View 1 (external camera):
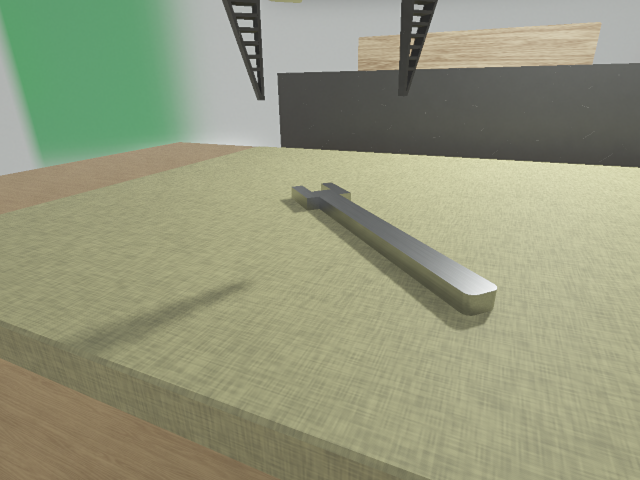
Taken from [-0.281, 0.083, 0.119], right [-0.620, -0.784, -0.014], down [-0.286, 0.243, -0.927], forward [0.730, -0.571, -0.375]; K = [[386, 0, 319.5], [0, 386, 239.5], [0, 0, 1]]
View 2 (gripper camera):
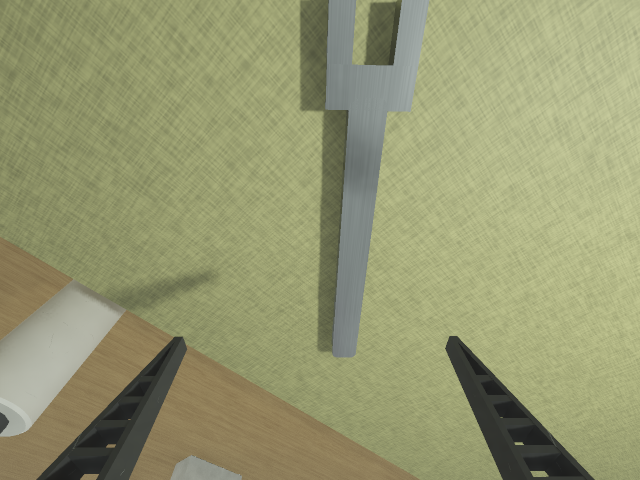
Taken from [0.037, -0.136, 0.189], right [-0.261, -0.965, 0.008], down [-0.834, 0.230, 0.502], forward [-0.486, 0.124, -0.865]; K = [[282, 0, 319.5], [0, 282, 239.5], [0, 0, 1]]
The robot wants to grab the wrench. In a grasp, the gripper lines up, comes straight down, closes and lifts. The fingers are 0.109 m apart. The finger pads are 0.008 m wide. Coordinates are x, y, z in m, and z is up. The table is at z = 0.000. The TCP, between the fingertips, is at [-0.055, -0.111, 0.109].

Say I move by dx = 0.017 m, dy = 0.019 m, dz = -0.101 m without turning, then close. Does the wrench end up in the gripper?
No.
